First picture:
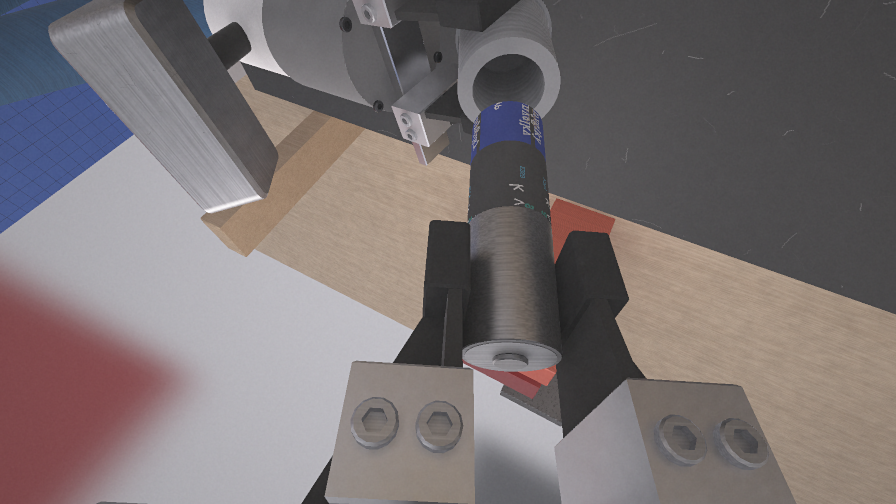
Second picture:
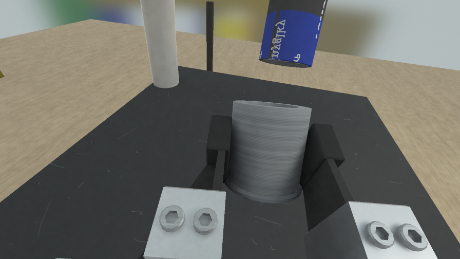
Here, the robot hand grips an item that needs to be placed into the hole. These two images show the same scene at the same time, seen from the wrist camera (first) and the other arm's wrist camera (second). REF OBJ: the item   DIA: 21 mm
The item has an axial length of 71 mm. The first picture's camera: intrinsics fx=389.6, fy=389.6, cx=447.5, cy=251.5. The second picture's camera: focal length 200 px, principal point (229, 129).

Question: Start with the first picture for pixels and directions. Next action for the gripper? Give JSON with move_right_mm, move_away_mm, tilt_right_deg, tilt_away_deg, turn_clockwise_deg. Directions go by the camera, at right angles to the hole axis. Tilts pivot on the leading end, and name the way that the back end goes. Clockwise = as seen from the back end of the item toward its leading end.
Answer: {"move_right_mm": 1.4, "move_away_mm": -3.0, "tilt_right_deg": 3, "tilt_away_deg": -4, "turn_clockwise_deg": 0}
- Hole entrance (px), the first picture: (508, 89)
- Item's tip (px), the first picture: (507, 130)
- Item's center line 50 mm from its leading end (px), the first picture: (509, 274)
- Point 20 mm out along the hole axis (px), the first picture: (512, 127)
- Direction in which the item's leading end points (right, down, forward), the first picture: [0.07, -0.84, 0.53]
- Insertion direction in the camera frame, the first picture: [0.04, -0.80, 0.60]
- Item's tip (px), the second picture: (284, 64)
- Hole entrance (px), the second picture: (271, 104)
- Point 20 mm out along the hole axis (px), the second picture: (277, 55)
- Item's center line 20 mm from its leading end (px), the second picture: (295, 9)
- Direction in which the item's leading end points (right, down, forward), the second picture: [-0.15, 0.96, 0.25]
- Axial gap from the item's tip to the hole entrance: 16.8 mm
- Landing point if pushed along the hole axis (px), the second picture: (278, 105)
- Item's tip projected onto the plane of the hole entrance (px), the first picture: (504, 98)
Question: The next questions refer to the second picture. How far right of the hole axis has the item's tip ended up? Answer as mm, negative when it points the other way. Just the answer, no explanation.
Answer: 3.2
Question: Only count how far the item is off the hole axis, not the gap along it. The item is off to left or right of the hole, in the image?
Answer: Right
